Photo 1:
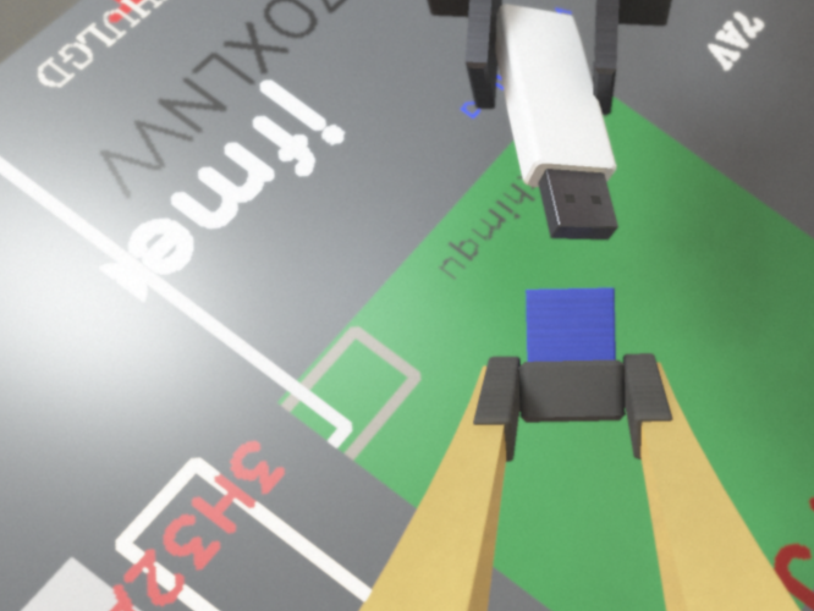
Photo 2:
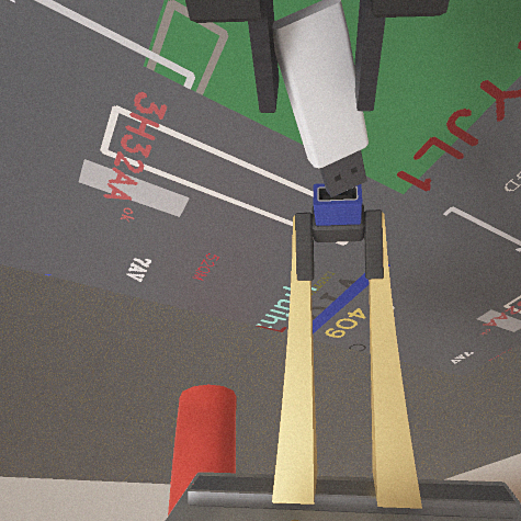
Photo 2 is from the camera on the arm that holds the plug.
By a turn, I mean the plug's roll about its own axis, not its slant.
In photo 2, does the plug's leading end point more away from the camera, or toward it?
away
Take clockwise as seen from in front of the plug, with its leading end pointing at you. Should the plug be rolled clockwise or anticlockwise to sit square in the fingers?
anticlockwise
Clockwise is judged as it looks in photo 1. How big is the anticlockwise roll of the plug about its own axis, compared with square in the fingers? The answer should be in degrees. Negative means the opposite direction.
-21.9
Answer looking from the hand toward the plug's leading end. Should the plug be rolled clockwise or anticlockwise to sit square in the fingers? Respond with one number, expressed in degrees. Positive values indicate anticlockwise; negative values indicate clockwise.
-21.9
